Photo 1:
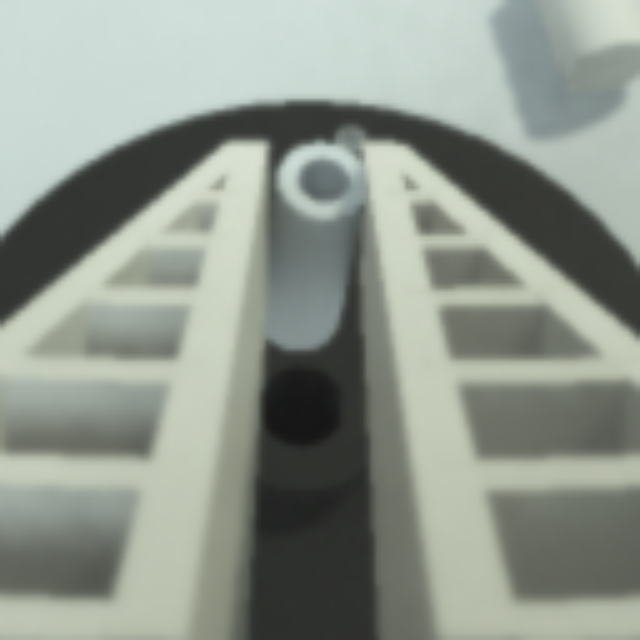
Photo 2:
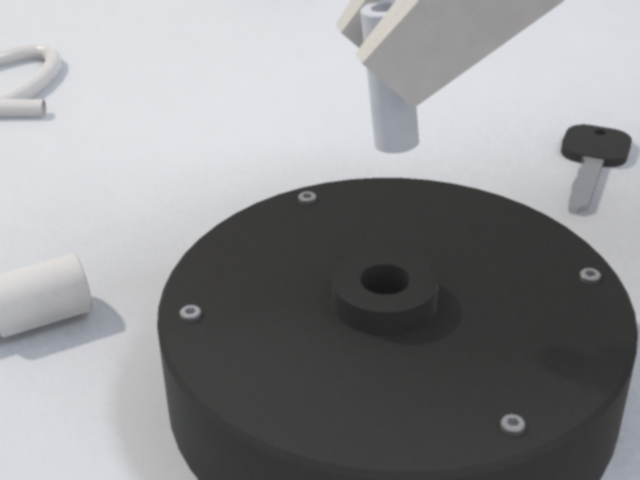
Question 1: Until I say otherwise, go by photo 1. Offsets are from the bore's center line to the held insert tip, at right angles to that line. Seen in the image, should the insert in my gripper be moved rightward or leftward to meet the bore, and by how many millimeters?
Rightward, 0.9 mm
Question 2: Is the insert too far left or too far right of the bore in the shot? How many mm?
Left, 0.9 mm
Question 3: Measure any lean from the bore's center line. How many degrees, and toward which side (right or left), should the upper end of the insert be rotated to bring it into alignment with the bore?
4° to the left
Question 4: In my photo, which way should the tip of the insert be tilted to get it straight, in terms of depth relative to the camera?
Away from the camera
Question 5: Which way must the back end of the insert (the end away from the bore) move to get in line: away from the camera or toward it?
Toward it
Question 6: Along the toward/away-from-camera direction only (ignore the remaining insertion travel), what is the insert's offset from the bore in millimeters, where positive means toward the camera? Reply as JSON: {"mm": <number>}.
{"mm": 1.4}
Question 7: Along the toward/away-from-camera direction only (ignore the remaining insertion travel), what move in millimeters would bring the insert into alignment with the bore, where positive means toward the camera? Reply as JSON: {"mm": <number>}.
{"mm": -1.4}
